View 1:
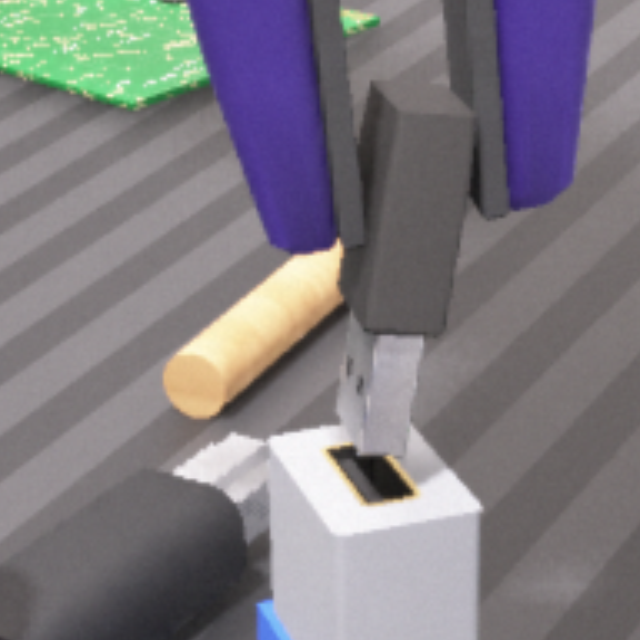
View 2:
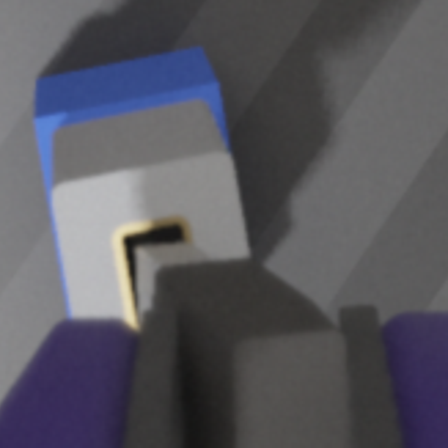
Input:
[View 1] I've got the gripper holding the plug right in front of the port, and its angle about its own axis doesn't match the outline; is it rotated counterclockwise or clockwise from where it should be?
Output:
It's rotated 9° clockwise from where it should be.
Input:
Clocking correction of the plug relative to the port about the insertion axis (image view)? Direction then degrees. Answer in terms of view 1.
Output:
CCW 9 deg
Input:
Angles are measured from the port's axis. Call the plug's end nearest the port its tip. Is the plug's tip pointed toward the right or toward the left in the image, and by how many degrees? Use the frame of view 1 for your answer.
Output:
Toward the left, 9°
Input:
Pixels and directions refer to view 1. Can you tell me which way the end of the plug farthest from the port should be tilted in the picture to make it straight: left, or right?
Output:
Left
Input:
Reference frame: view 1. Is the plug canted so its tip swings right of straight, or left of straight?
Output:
Left
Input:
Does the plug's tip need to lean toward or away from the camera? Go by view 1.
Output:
It needs to lean away from the camera.
